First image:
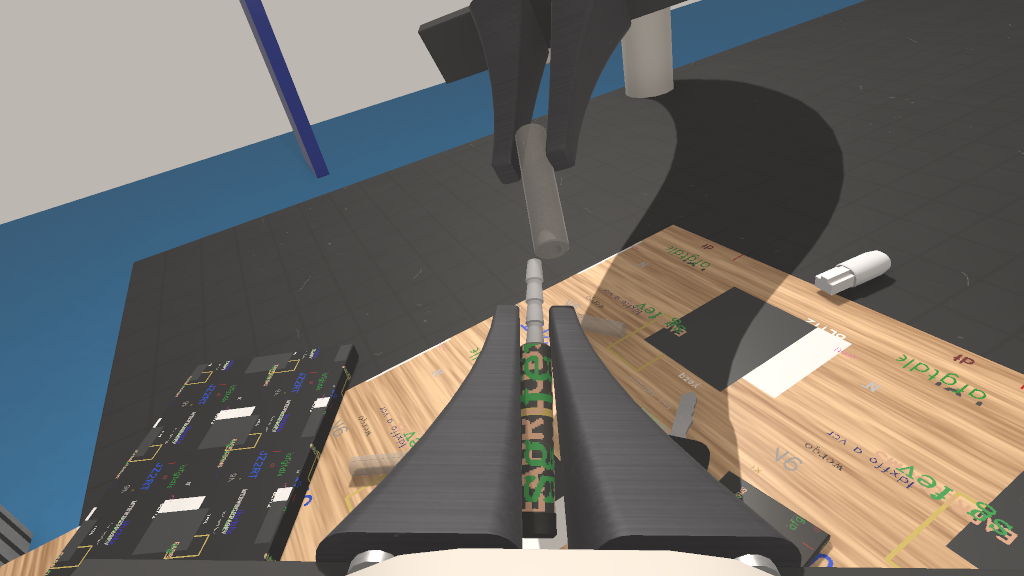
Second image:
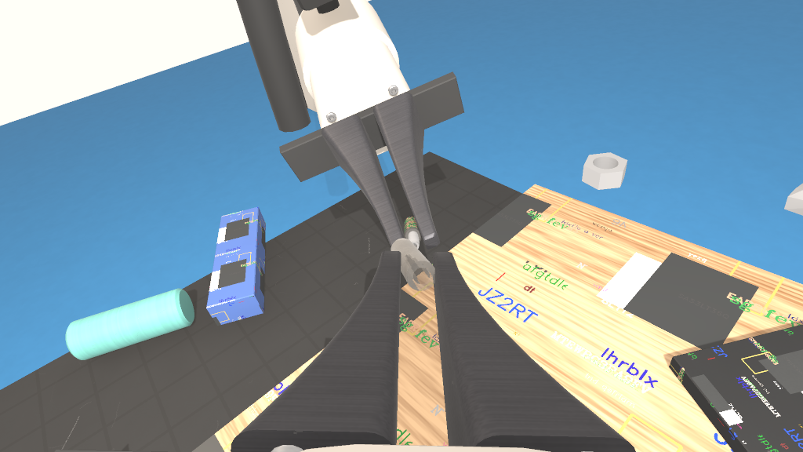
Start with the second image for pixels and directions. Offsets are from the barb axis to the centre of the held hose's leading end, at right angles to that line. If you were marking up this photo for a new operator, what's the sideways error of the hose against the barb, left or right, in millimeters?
Left, 4 mm

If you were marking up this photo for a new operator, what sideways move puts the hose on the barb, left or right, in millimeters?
Right, 4 mm

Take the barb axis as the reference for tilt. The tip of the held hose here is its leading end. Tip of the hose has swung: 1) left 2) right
1

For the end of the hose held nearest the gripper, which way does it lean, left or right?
right

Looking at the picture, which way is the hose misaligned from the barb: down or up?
Down

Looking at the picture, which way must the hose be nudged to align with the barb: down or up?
Up

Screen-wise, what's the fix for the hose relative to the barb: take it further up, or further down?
Take it further up on the screen.
